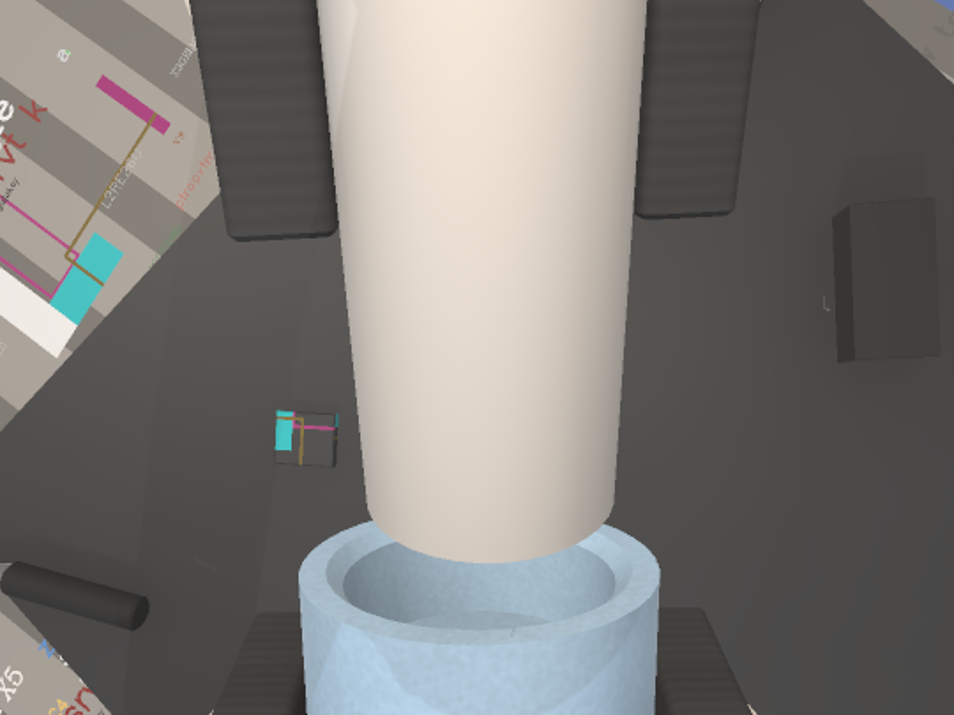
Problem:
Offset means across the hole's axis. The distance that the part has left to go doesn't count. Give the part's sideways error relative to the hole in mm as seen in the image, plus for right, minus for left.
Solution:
+1 mm
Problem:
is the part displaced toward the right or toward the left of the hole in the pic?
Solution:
toward the right
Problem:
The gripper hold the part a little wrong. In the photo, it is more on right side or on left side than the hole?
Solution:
Right side
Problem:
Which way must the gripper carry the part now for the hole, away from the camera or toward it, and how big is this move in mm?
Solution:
Away from the camera, 4 mm.
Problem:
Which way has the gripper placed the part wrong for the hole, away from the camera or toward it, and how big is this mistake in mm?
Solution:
Toward the camera, 4 mm.
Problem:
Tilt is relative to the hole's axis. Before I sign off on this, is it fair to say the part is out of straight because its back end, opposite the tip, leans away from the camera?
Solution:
No
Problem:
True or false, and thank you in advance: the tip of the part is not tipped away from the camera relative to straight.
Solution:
False
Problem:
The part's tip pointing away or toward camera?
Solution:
away
